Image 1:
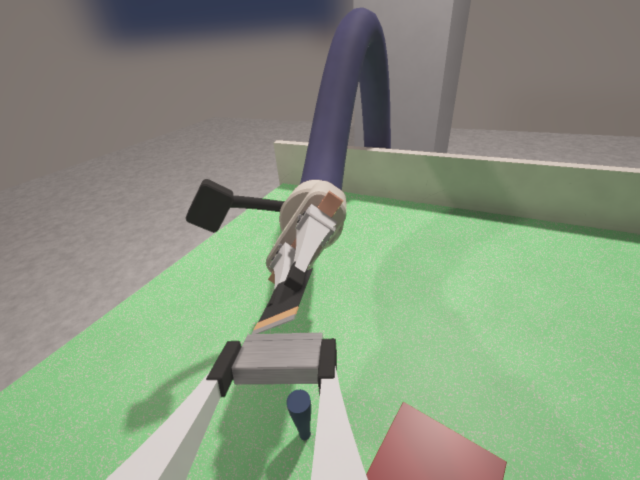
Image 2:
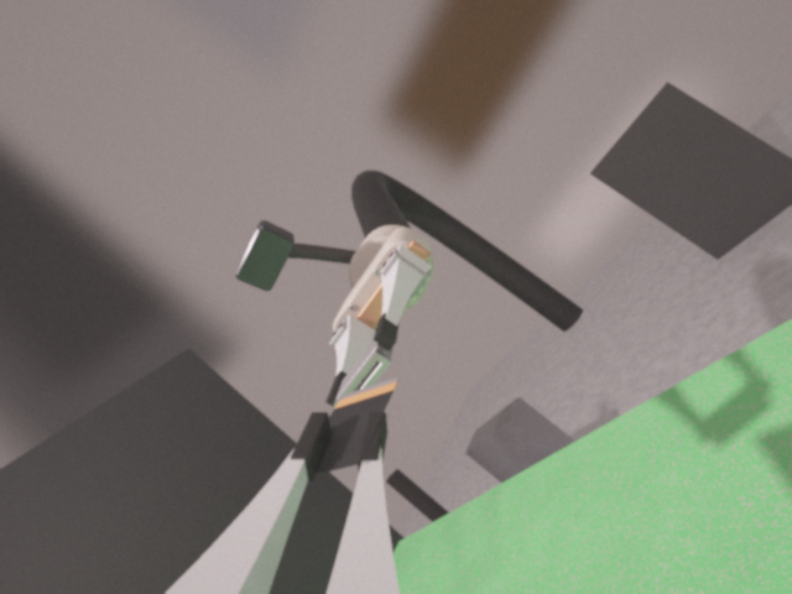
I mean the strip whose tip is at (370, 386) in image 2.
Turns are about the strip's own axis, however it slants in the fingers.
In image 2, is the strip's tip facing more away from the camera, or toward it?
Away
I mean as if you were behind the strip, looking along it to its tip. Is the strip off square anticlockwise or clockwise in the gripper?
Anticlockwise
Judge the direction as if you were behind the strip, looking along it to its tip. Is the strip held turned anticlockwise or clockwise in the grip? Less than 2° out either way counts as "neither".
Anticlockwise
